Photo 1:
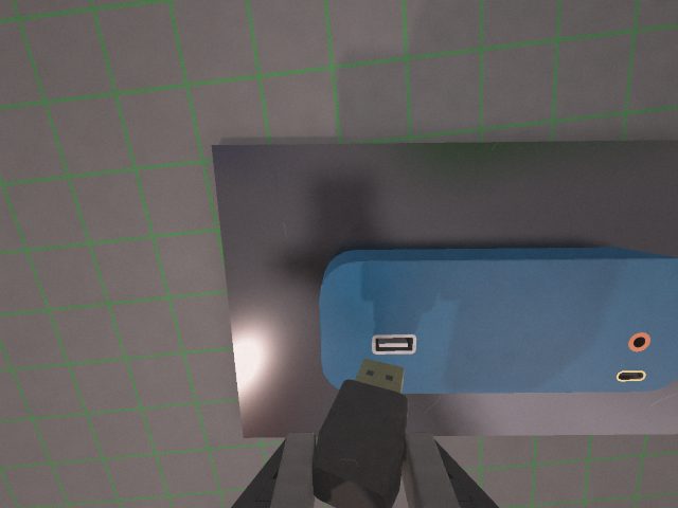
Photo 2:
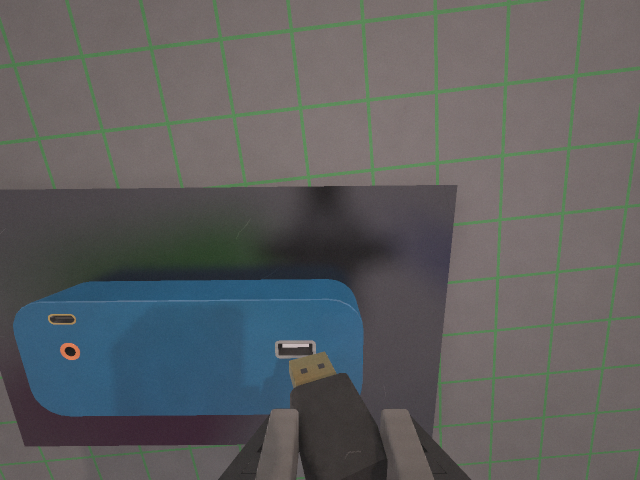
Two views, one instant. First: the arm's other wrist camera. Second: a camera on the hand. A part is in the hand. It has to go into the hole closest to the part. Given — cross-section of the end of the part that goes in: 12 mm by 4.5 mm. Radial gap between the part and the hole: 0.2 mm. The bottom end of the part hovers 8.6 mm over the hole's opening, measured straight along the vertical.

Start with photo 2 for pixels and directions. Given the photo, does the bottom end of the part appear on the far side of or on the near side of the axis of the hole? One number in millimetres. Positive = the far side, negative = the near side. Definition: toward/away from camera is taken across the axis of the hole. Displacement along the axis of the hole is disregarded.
-3.0

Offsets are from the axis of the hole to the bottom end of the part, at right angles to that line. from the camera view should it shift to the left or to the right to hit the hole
to the left

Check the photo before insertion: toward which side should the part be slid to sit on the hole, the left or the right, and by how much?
The left, 4.6 mm

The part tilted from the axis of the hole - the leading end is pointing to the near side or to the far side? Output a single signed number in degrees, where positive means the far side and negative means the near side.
+3

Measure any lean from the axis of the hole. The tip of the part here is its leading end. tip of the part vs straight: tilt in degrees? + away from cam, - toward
+3°

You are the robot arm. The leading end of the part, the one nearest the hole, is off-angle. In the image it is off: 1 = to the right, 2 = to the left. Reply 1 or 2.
2

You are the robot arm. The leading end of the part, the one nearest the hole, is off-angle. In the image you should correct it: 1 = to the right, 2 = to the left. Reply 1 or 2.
1

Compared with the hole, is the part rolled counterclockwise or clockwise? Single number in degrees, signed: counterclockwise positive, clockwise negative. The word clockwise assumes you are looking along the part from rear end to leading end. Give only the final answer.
-1
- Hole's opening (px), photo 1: (394, 344)
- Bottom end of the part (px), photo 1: (383, 368)
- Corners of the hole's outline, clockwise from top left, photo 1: (375, 337), (413, 337), (412, 350), (375, 351)
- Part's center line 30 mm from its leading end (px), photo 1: (352, 477)
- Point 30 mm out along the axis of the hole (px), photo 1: (424, 430)
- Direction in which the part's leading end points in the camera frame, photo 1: [0.35, -0.19, 0.92]
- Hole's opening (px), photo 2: (295, 349)
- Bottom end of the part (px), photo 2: (307, 361)
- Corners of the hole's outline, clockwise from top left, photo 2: (277, 343), (312, 343), (312, 355), (278, 355)
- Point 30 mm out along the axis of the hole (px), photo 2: (279, 441)
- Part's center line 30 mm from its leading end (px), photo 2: (350, 468)
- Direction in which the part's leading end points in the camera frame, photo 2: [-0.35, -0.17, 0.92]
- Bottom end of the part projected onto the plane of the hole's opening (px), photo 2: (309, 343)
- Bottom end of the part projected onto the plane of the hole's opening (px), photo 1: (379, 350)

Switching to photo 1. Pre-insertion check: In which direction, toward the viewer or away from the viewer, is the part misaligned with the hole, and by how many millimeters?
Away from the viewer, 0.9 mm

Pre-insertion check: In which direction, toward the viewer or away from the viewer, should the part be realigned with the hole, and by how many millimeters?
Toward the viewer, 0.9 mm
